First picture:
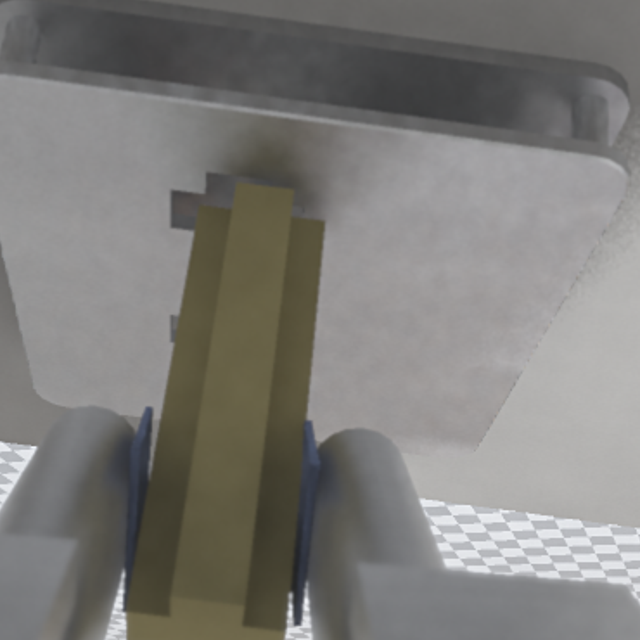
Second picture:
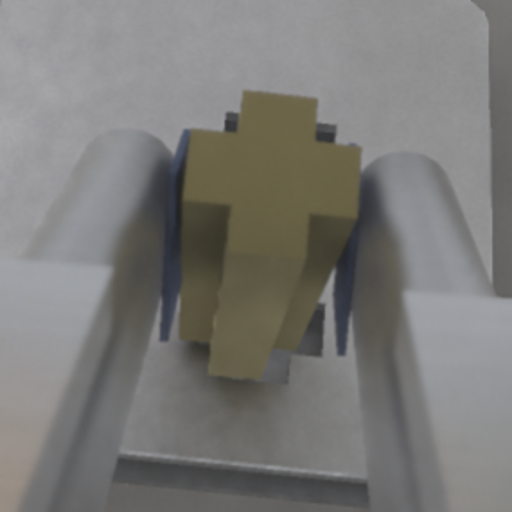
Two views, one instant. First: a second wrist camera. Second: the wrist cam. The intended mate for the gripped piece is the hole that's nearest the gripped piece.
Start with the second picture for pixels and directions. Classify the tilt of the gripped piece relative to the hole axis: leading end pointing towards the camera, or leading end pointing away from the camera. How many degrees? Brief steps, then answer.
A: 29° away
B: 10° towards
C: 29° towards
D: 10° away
If it were straight, the gripped piece would be seen about 24° from end-on
It's seen about 14° from end-on
Its tail end leans 24 - 14 = 10° towards the camera, so its leading end points away from the camera
=> D
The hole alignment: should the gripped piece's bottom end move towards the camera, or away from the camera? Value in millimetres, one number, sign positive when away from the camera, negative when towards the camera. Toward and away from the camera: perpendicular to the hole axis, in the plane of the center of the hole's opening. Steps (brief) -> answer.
The second picture: leading end at (239, 319), hole at (263, 323)
The first picture: leading end at (260, 233), hole at (235, 218)
Let g be the gap along the axis, d the offset away from the second picture's camera, and s the offset to the right in the second picture
s ≈ -3.8 mm
In the second picture it looks -0.3 mm out along the axis: 0.41 g + 0.91 d + 0.02 s = -0.3
In the first picture it looks 1.6 mm out along the axis: 0.81 g + 0.58 d - 0.04 s = 1.6
Solving: g = 2.9 mm, d = -1.6 mm
=> 1.6
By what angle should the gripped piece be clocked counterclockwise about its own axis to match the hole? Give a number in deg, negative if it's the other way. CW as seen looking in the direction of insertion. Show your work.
Across its leading end, its midline runs from (181, 314) to (297, 325)
Matched to the hole, that would run from (181, 313) to (297, 326)
So it's rolled about 1° counterclockwise
=> -1
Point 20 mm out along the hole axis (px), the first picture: (218, 334)
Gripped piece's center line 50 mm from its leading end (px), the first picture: (220, 521)
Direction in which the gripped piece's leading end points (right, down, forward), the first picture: [0.11, -0.83, 0.54]
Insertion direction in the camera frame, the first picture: [0.12, -0.91, 0.39]
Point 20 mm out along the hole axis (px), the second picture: (275, 268)
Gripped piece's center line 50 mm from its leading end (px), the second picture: (262, 220)
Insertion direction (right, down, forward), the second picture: [-0.11, 0.48, 0.87]
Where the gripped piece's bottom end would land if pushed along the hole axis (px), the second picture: (238, 327)
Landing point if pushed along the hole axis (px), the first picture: (262, 217)
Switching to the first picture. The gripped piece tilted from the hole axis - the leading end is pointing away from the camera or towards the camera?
Away
